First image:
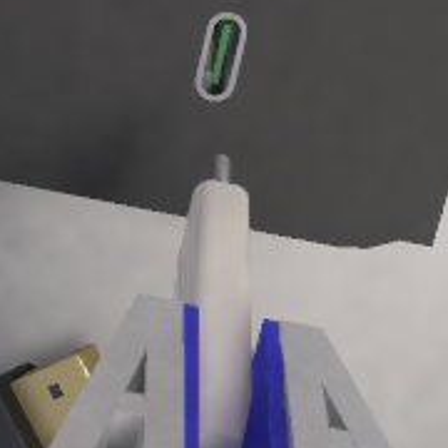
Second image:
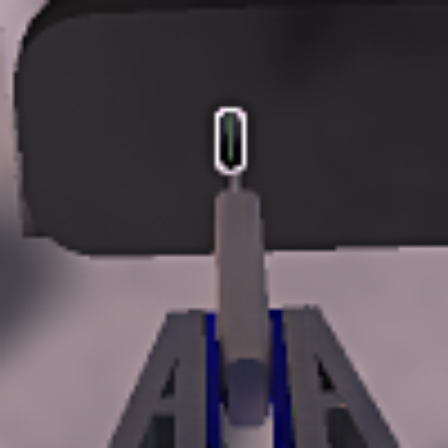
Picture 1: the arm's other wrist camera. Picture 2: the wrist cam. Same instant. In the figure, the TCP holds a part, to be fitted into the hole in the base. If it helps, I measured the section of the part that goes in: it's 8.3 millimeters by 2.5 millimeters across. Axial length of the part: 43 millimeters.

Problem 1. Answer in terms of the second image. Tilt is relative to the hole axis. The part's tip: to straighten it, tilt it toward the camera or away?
Toward, by 5°.
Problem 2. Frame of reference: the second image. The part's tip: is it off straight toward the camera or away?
Away, by 5°.
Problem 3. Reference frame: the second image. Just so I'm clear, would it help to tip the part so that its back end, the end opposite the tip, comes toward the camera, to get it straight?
No
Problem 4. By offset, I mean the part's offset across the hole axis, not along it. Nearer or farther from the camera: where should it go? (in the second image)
farther
